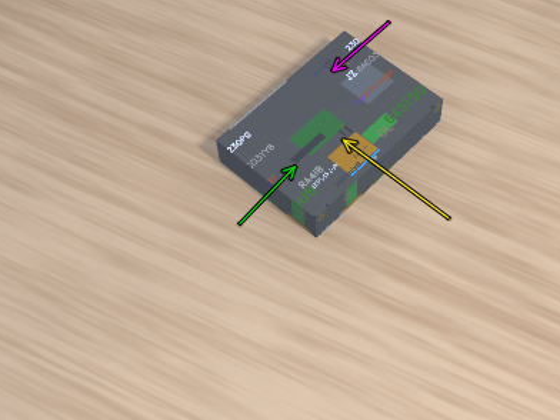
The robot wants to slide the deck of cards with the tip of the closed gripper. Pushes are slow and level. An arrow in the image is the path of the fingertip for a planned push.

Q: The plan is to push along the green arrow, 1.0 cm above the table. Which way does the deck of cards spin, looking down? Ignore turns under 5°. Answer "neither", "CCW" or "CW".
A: neither
